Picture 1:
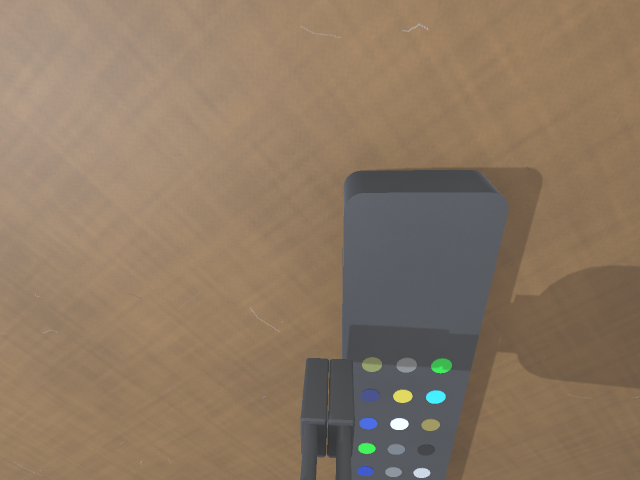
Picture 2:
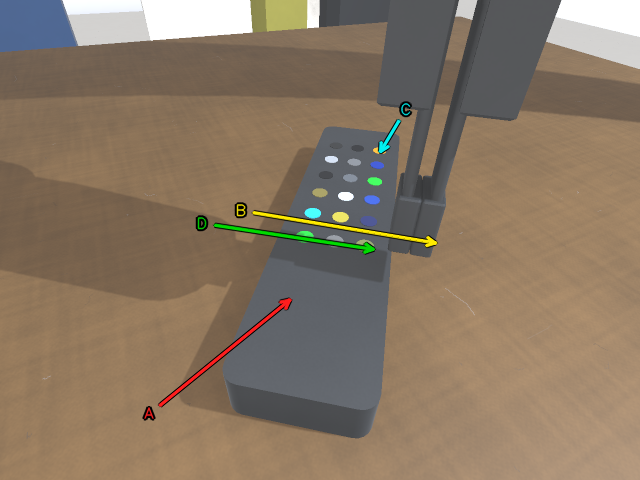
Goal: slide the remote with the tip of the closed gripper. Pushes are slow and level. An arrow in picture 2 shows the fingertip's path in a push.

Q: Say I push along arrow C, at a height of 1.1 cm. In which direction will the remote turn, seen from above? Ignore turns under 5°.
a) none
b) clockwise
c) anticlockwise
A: a
